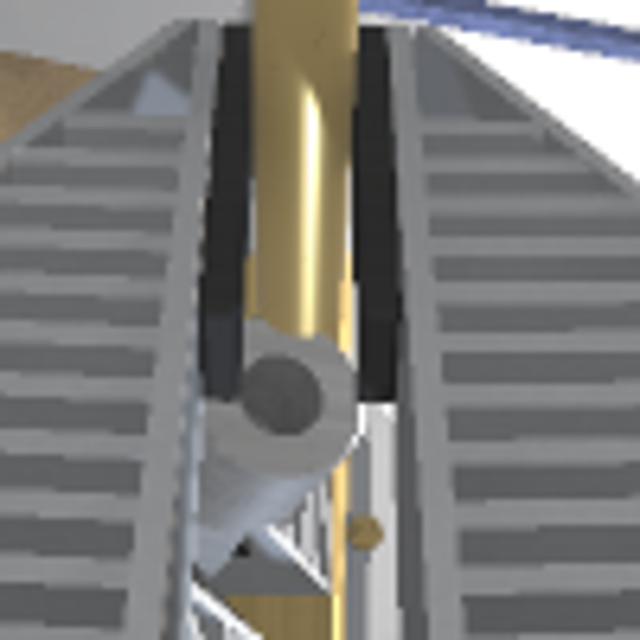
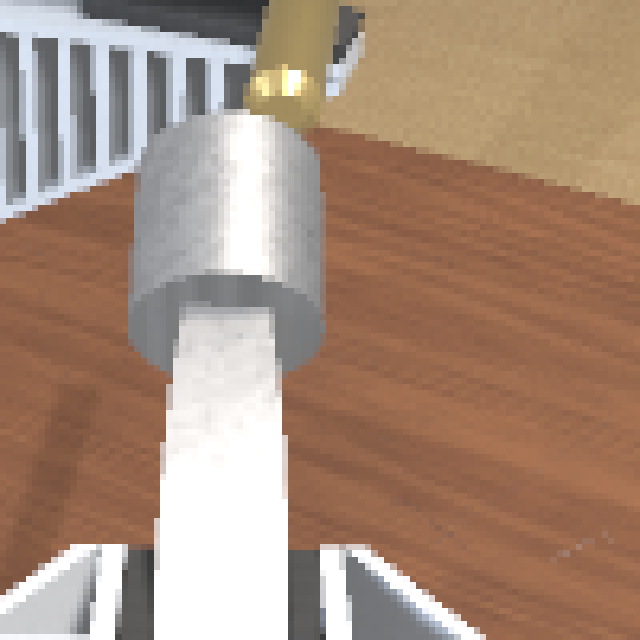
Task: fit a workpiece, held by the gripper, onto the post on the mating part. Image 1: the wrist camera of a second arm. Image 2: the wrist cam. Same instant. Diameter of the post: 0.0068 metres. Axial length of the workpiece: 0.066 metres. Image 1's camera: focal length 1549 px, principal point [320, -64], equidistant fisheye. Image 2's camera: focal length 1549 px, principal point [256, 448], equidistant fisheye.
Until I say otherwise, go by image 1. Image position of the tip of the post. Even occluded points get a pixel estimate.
[299, 310]

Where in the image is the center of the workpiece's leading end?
[280, 395]

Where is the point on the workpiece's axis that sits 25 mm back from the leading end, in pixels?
[207, 489]

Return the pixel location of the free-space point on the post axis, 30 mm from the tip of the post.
[296, 481]

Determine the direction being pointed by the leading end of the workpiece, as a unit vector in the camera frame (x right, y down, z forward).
[0.30, -0.61, -0.73]

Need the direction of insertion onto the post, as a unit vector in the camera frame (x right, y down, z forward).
[0.02, -0.73, -0.68]

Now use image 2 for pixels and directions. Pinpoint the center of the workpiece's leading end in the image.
[229, 171]

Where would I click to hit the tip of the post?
[282, 112]

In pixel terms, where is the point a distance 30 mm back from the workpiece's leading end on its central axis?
[223, 500]

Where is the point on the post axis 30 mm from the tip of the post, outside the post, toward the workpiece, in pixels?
[235, 333]

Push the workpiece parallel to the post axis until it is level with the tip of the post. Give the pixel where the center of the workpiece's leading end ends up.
[241, 122]

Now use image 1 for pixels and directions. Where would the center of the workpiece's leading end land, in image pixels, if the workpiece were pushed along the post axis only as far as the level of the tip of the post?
[280, 346]

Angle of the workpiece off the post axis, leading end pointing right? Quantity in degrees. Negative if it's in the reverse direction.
16

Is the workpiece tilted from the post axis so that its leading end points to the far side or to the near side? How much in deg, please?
near side, 8°

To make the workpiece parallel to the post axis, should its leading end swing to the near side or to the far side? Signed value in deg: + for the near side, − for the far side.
-8

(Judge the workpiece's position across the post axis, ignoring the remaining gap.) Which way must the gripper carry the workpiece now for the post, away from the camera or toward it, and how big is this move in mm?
Away from the camera, 3 mm.

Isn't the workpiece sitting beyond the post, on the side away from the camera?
No
